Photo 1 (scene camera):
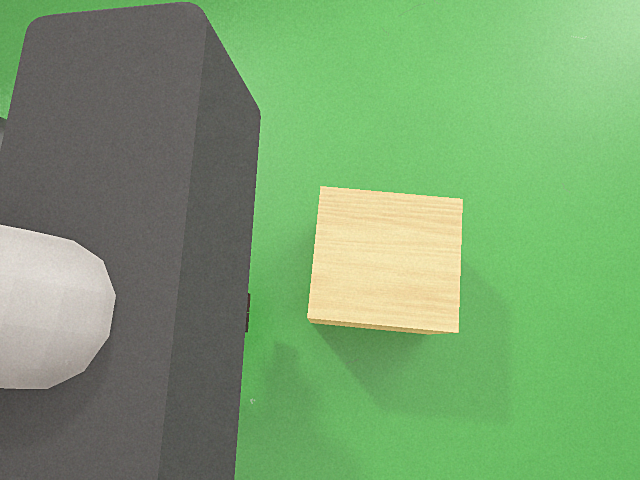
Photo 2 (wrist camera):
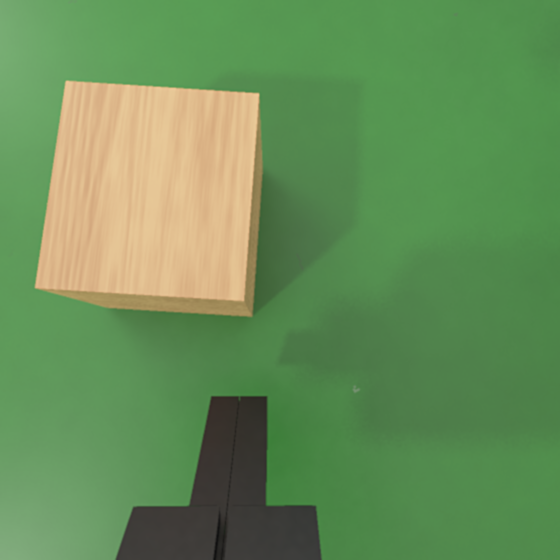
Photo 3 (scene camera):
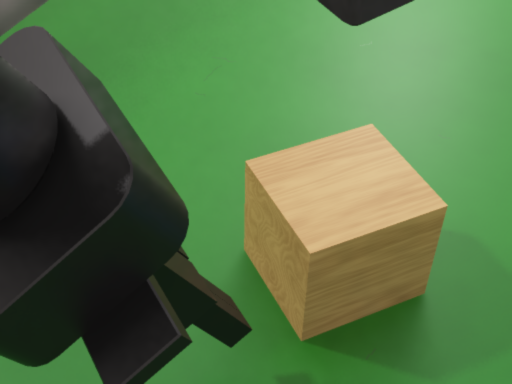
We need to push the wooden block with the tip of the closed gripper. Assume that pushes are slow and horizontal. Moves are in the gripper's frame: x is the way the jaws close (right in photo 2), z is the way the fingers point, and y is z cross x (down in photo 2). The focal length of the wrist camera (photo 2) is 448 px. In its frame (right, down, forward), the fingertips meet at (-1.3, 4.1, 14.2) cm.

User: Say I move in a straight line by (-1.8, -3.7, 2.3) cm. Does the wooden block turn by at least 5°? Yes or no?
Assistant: No

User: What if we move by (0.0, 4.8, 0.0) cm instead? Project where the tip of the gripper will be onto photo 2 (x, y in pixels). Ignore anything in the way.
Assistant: (241, 515)

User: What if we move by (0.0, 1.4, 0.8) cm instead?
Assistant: (242, 424)
